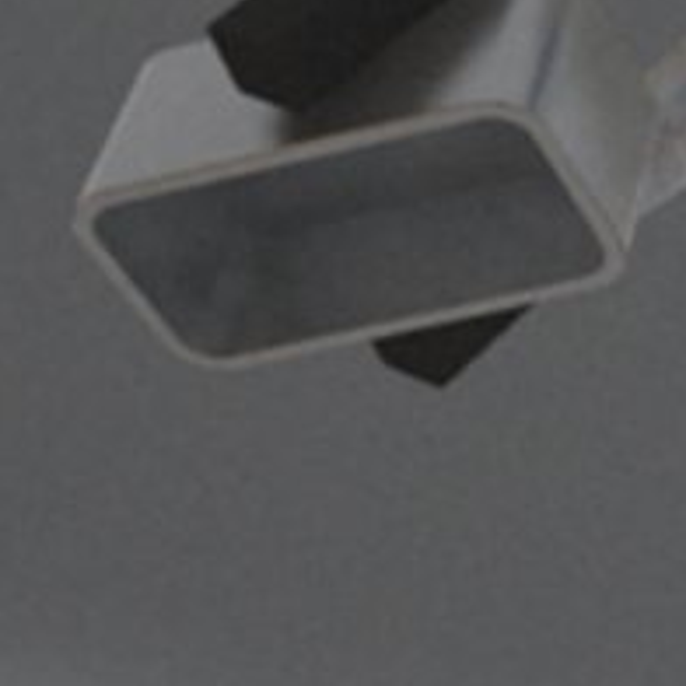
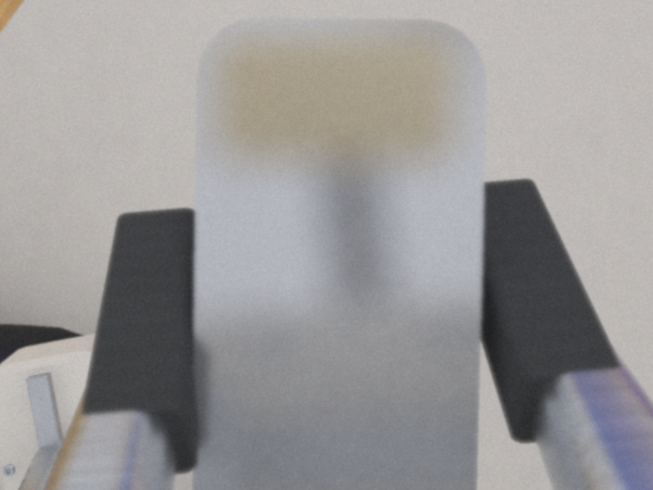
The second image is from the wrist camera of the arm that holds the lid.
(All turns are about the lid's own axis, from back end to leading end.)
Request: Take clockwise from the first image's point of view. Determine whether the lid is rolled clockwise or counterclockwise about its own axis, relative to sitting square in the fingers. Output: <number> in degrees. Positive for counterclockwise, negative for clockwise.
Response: 6
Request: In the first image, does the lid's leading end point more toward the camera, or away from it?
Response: toward
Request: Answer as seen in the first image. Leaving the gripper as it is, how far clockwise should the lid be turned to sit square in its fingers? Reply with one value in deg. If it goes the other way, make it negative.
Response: 6
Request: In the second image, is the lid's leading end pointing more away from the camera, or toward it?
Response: away
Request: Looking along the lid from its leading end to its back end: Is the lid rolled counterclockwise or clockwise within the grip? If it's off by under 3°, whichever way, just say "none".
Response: counterclockwise
